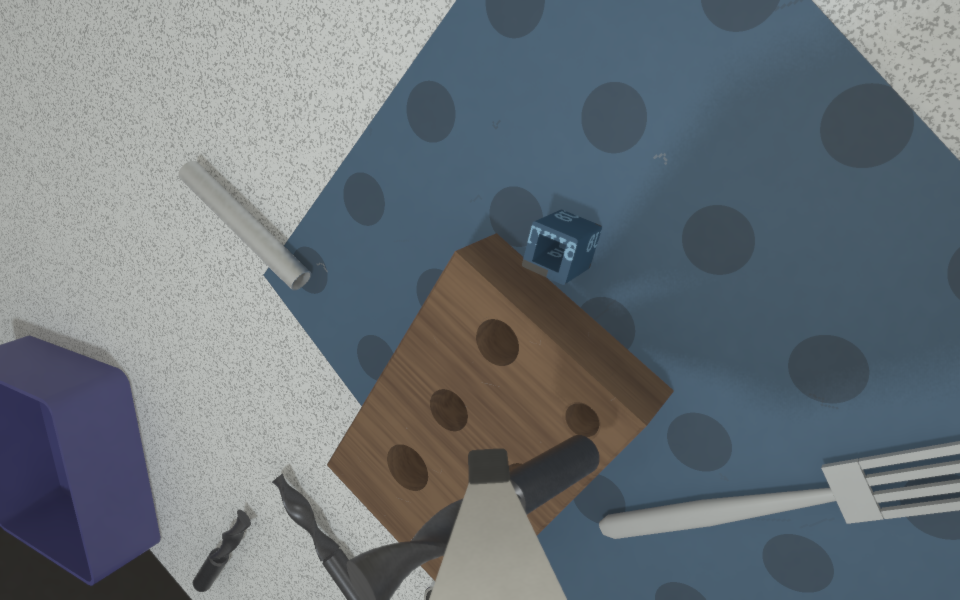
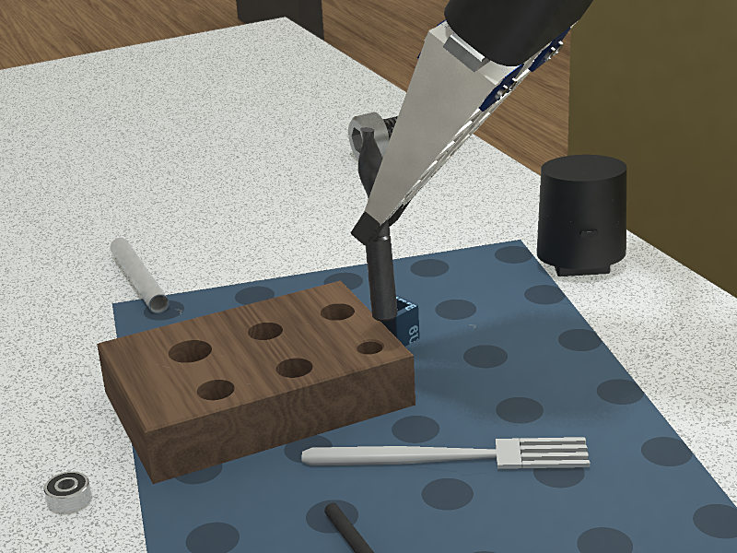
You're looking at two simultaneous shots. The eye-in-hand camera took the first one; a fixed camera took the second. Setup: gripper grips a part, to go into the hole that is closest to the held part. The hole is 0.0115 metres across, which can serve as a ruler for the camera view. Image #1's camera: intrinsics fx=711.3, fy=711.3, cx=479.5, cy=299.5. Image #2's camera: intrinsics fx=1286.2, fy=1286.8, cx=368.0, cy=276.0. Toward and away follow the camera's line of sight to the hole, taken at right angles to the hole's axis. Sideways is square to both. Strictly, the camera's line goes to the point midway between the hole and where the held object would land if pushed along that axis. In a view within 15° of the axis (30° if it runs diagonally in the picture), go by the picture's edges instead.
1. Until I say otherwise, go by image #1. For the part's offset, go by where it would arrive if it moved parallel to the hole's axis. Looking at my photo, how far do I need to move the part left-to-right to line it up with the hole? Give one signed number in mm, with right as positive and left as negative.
-6.9 mm

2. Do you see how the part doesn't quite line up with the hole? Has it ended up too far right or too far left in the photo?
It's ended up too far right.

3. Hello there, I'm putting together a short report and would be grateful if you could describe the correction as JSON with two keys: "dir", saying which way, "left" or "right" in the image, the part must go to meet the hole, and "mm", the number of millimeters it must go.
{"dir": "left", "mm": 6.9}

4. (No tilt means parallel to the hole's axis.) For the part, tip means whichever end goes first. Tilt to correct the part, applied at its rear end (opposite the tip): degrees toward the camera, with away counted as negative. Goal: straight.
-2°

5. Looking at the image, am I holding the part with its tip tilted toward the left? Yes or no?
No

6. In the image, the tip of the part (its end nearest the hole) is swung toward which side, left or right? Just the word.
right

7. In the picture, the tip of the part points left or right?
right

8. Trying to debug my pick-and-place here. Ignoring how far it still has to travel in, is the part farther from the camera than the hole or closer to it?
Closer
